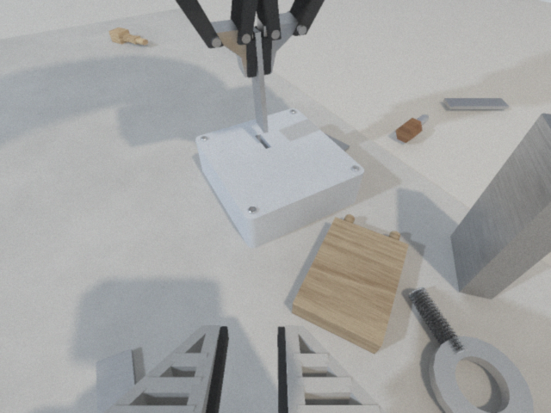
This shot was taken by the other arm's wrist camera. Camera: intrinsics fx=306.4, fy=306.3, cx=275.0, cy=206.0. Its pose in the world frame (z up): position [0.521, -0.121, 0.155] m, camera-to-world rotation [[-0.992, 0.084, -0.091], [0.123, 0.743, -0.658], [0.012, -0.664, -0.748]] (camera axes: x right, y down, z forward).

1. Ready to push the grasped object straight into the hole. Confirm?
No. Swing the grasped object's back end 4° right and 5° towards the camera, pivoting on its lower end. Roll it 8° counterclockwise, as seen from its back end. Move the grasped object 1.7 mm away from the camera. Then slide it straight in.
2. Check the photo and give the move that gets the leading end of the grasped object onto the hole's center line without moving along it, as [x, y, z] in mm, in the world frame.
[-0.5, -1.7, 0.0]
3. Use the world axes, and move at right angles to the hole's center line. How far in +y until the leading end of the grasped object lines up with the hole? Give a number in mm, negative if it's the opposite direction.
-1.7
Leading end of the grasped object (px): (262, 127)
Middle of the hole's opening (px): (263, 141)
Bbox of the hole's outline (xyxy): [254, 134, 271, 148]
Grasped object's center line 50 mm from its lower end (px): (254, 43)
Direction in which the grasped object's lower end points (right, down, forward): [0.05, 0.72, 0.69]
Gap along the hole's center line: 12.1 mm
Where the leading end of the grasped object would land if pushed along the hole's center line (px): (262, 142)
